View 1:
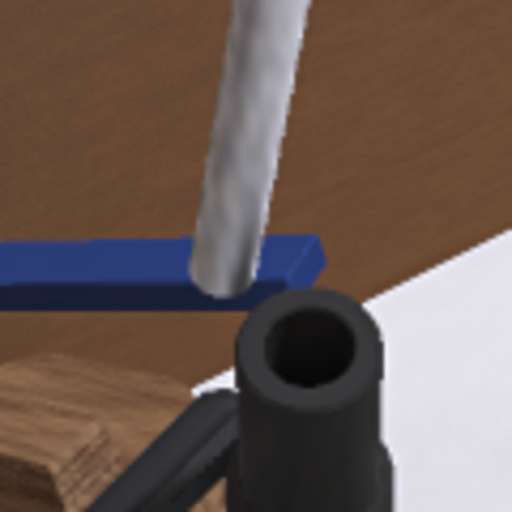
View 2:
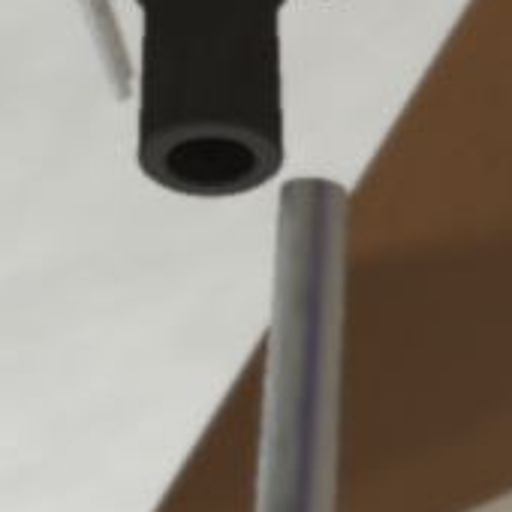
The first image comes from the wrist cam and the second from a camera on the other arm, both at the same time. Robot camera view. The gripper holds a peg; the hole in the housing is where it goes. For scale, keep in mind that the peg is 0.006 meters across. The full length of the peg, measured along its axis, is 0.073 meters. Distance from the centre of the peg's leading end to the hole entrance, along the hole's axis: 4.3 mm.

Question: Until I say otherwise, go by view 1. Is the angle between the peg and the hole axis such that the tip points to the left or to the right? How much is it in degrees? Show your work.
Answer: Tip at (222, 269)
30 mm back along its center line: (265, 31)
If it were straight, that would be at (211, 29)
The difference has a component of 54.4 px to the right
At about 12.4 px/mm, that's 54.4 / 12.4 = 4.4 mm
Its back end leans asin(4.4 / 30) = 8° that way, so its tip points to the left
Answer: 8° left
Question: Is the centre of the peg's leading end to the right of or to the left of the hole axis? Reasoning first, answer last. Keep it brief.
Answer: Tip at (222, 269), hole at (309, 345)
Gap along the axis ≈ 4.3 mm
Pushed straight in, it lands at (224, 299)
Its miss has a component of 83.9 px to the left
Scale that way ≈ 11.12 px/mm
Offset = 83.9 / 11.12 = 7.5 mm
Answer: left
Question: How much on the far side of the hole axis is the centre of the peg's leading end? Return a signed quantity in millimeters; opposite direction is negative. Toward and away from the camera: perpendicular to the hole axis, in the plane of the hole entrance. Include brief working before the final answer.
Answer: View 1: tip at (222, 269), hole at (309, 345)
View 2: tip at (313, 191), hole at (210, 162)
Let g be the gap along the axis, d the offset away from view 1's camera, and s the offset to the right in view 1
s ≈ -7.5 mm
In view 1 it looks 6.6 mm out along the axis: 0.59 g + 0.81 d + 0.03 s = 6.6
In view 2 it looks 2.5 mm out along the axis: 0.86 g + 0.33 d + 0.39 s = 2.5
Solving: g = 4.3 mm, d = 5.3 mm
Answer: 5.3
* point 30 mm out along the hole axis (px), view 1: (307, 112)
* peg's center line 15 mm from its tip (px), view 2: (303, 363)
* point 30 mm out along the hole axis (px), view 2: (210, 505)
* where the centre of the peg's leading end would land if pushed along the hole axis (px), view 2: (311, 149)
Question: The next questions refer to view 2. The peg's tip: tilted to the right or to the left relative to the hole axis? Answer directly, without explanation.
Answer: right
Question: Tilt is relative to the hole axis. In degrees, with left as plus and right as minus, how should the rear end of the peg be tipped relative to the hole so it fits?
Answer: -6°
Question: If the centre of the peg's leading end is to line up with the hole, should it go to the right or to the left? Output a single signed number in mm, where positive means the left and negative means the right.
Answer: 9.1
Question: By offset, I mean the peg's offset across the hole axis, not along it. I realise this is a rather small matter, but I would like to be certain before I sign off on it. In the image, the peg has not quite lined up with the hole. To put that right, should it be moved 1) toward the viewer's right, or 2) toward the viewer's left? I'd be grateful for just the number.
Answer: 2
